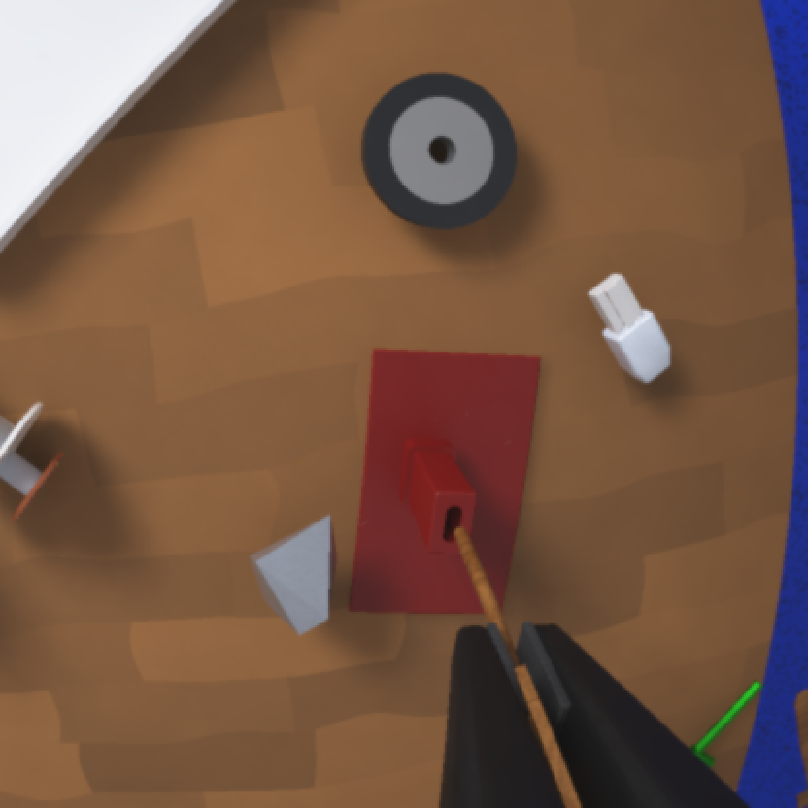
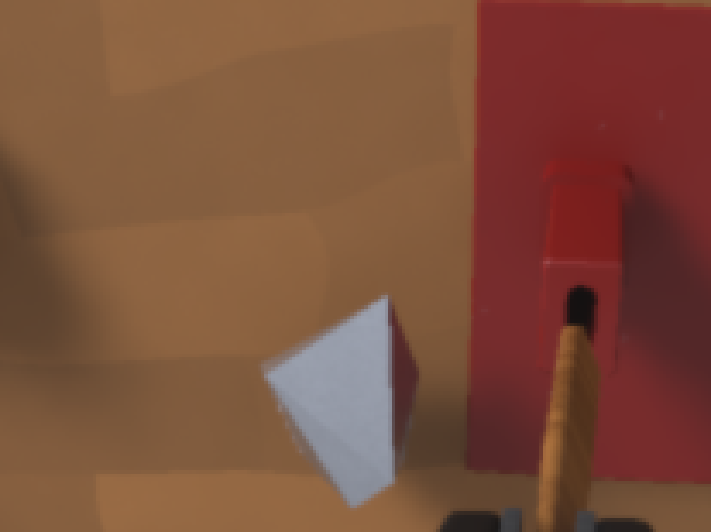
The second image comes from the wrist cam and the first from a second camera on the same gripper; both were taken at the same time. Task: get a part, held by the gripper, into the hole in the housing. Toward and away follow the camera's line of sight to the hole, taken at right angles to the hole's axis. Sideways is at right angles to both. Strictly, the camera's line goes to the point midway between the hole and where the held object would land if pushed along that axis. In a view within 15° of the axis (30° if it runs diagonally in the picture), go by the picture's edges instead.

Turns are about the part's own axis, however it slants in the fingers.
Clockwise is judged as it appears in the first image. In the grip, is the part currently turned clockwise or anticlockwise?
anticlockwise
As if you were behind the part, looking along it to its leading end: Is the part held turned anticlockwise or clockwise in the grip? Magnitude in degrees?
anticlockwise, 25 degrees
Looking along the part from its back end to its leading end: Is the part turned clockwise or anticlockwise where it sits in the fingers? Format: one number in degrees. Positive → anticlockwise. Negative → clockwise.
+25
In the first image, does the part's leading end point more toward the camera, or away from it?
away
